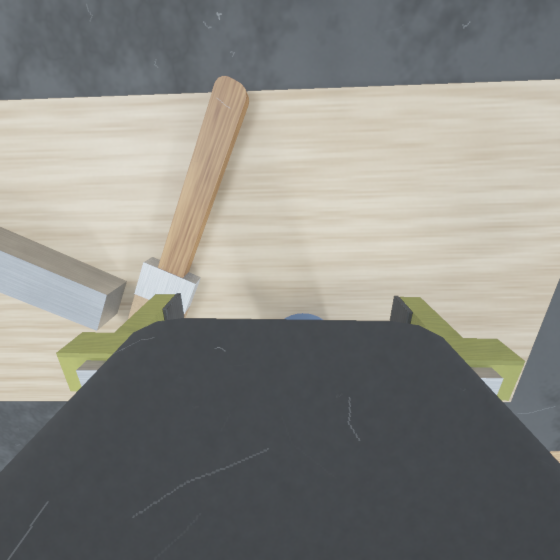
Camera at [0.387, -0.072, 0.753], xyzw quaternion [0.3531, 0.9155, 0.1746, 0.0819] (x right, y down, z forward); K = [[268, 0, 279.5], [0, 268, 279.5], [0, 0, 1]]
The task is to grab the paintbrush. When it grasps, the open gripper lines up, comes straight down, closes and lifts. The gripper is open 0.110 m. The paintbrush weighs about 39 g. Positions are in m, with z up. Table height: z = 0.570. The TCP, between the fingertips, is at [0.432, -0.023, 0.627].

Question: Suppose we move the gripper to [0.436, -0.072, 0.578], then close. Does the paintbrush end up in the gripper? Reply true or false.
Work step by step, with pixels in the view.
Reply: Open fingertips: [147, 224] and [315, 224]
Their height above the table: 0.008 m
Way in: clear.
The fingers overlap it by 0.004 m from their tips.
Width at the pads: 0.033 m
Once gripped, the pads press on it head-on.
Weight: about 39 g
Center of mass: [177, 259], 0.027 m horizontally from the middle of where it's gripped
The pads can hold that.
Answer: true
